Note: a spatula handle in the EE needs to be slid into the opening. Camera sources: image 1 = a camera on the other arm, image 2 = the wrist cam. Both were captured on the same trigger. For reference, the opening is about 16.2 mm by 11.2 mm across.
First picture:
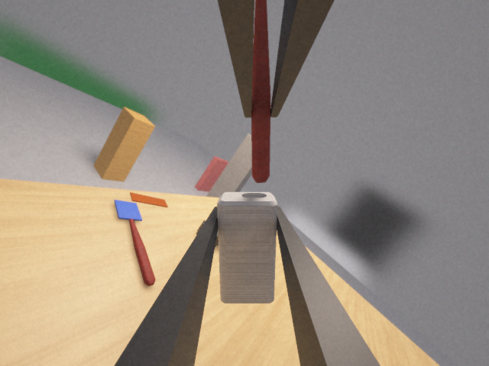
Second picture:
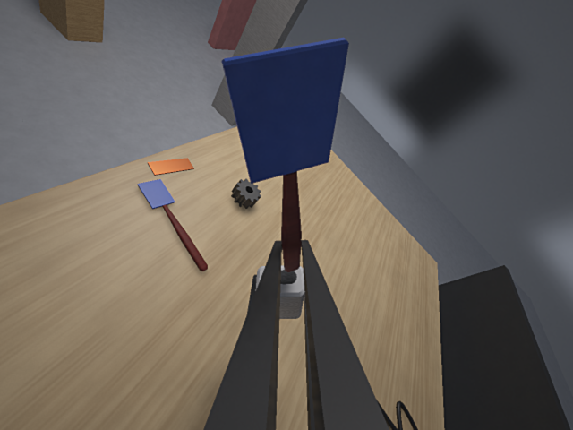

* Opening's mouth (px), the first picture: (254, 195)
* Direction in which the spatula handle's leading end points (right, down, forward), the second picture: [0.02, 0.55, 0.84]
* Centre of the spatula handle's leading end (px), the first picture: (260, 181)
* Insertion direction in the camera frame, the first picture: [0.00, 0.98, 0.22]
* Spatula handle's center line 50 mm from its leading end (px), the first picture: (260, 98)

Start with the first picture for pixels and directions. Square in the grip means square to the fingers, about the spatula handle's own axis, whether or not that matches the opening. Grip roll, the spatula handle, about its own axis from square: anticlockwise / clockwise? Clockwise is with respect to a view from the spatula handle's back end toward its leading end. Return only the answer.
Anticlockwise

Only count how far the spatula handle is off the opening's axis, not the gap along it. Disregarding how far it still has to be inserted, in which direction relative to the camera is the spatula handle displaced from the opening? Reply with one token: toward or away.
away

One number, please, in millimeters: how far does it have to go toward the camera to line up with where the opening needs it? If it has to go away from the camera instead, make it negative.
+3.2 mm

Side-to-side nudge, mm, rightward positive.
-4.2 mm

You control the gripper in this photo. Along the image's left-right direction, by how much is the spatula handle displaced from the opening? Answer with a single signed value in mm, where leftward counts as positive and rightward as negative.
-4.2 mm
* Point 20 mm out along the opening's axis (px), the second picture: (285, 265)

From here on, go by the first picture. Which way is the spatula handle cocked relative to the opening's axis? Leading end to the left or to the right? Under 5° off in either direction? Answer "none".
none
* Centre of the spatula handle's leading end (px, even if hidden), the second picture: (292, 268)

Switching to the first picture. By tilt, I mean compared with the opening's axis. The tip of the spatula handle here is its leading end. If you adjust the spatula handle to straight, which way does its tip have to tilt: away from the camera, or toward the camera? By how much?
Toward the camera, 4 degrees

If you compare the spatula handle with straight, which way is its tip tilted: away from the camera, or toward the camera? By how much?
Away from the camera, 4 degrees
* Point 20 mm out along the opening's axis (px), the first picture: (254, 164)
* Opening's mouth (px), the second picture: (286, 276)
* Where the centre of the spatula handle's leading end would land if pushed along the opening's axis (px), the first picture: (260, 194)
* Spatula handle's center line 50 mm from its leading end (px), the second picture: (291, 237)

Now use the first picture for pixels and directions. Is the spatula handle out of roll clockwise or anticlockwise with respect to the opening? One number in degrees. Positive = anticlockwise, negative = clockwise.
19

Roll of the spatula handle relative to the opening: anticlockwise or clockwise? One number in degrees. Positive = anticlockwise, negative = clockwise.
19
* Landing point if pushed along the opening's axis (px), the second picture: (291, 272)

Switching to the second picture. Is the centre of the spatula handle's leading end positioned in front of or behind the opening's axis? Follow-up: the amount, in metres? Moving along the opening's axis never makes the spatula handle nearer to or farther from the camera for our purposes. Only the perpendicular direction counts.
Behind, 0.0031 m

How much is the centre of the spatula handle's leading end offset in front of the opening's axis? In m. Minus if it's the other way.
-0.0031
